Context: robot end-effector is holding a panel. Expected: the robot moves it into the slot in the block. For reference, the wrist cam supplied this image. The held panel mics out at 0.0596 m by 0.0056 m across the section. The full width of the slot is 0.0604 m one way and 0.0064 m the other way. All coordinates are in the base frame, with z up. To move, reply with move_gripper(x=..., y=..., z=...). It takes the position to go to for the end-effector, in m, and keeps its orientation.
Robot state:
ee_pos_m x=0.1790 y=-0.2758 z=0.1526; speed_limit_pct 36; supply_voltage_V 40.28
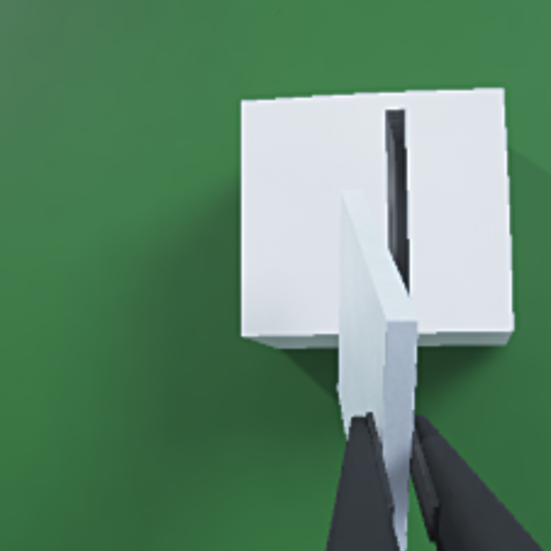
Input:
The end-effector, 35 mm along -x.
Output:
move_gripper(x=0.1440, y=-0.2758, z=0.1526)
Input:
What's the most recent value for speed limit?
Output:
36%
